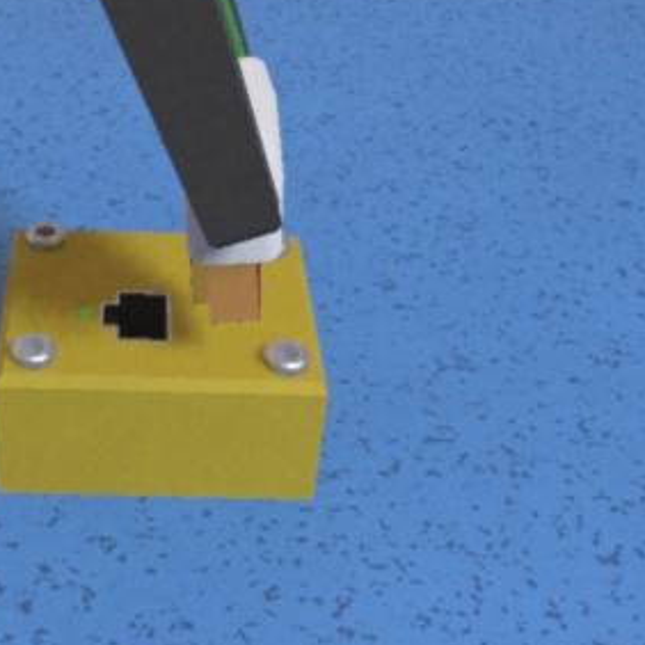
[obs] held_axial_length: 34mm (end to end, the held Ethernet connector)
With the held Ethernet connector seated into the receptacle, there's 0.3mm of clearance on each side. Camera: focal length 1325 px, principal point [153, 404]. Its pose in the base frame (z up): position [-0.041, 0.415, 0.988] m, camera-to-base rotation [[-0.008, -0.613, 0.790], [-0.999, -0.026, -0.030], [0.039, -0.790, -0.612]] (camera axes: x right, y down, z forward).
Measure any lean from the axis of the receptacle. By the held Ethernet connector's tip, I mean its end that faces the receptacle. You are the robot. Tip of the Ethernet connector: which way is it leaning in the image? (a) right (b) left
a
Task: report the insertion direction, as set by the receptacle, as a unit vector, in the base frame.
[0.00, 0.00, -1.00]
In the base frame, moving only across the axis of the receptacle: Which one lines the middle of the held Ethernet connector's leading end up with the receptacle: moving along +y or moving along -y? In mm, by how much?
+y, 11.6 mm
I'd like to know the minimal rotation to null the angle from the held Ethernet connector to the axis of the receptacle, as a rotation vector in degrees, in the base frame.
[6, 17, 0]
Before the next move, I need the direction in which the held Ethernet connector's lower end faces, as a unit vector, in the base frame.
[0.30, -0.10, -0.95]
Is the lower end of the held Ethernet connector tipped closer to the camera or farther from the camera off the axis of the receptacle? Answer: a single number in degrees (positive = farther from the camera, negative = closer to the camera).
17.6
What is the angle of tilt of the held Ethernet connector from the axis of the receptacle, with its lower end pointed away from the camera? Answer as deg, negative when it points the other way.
17.6
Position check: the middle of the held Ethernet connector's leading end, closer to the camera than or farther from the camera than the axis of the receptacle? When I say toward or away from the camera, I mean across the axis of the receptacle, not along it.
closer
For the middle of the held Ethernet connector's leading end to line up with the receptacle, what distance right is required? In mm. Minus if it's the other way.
-12.4
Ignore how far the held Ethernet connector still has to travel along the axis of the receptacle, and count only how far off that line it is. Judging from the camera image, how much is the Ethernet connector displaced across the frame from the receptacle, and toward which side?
12.4 mm toward the right
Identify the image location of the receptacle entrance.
[142, 316]
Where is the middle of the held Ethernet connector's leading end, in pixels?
[233, 289]
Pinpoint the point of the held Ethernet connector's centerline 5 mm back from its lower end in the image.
[232, 265]
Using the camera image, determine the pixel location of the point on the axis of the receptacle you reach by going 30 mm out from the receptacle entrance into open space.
[150, 129]
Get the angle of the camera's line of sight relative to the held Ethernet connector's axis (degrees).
39.9°
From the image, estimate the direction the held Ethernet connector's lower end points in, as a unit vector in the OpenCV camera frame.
[0.06, 0.57, 0.82]
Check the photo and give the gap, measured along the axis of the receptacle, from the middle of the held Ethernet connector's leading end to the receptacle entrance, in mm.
13.1 mm
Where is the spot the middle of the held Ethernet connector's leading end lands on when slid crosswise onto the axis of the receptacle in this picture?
[146, 239]
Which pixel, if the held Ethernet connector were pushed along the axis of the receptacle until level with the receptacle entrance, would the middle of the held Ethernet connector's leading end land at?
[226, 368]
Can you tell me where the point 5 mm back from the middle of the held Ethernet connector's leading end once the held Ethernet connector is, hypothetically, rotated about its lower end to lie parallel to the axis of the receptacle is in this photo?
[235, 257]
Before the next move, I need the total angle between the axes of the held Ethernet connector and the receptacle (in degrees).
18.2°
